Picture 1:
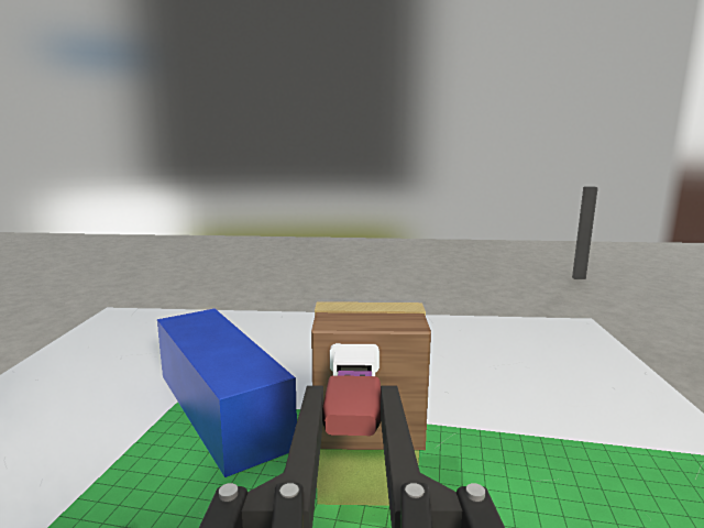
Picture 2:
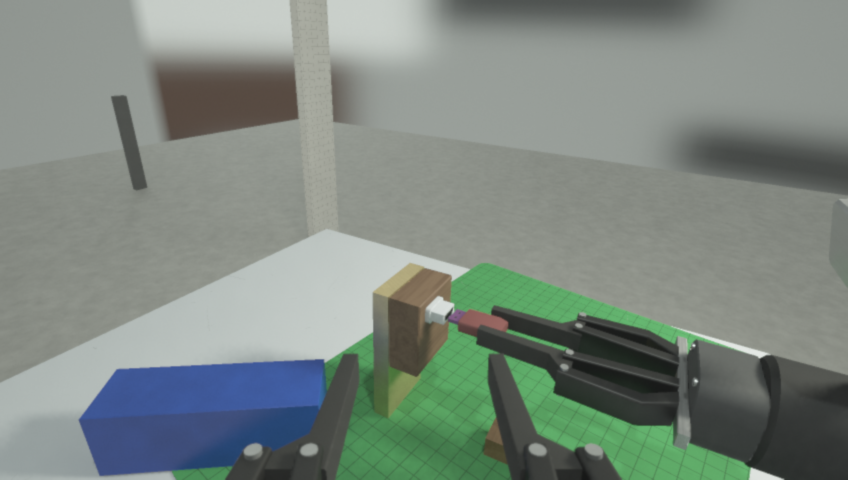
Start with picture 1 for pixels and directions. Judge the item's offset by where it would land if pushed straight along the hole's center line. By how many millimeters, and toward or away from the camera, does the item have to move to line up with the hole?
1.2 mm toward the camera.
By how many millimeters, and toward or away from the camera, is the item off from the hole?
1.2 mm away from the camera.
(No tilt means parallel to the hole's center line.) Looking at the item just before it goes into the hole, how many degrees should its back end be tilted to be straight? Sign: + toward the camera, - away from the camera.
-2°
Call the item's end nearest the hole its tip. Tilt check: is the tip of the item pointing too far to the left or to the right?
right
